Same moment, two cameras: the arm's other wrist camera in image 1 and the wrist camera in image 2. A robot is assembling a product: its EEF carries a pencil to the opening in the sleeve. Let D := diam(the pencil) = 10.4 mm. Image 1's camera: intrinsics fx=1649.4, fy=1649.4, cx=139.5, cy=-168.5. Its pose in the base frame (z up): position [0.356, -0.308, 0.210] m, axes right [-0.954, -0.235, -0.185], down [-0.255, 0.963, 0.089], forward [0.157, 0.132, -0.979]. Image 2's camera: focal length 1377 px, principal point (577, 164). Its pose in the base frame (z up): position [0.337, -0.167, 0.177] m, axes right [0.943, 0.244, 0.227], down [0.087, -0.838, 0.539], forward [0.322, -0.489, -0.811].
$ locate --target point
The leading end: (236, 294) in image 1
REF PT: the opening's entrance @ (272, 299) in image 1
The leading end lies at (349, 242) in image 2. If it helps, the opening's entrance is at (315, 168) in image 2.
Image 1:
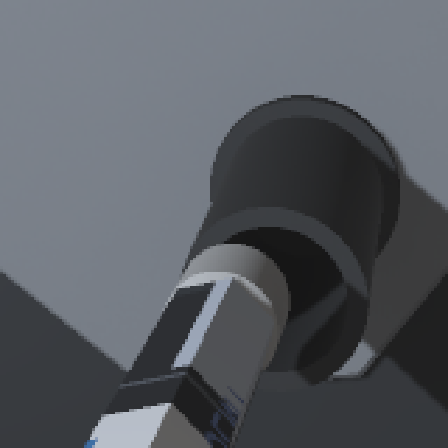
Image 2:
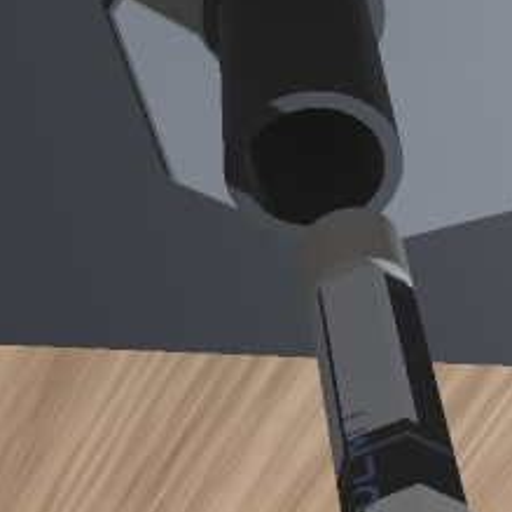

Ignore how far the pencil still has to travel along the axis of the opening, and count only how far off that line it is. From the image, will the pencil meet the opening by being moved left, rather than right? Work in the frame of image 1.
No
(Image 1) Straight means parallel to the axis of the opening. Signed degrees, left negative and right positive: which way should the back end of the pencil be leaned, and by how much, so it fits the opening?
+2°
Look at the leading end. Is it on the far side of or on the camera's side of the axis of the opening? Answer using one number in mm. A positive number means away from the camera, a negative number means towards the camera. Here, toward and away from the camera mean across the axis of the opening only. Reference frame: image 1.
-3
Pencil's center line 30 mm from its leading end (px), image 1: (175, 424)
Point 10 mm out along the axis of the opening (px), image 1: (261, 339)
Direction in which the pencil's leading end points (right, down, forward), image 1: [0.21, -0.06, 0.98]
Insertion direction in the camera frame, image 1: [0.19, -0.09, 0.98]
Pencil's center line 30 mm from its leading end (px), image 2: (392, 456)
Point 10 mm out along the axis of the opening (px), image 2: (322, 222)
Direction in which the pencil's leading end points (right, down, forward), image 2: [-0.25, -0.56, 0.79]
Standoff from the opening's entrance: 9 mm
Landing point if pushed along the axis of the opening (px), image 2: (341, 194)
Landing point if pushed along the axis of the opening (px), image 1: (247, 261)
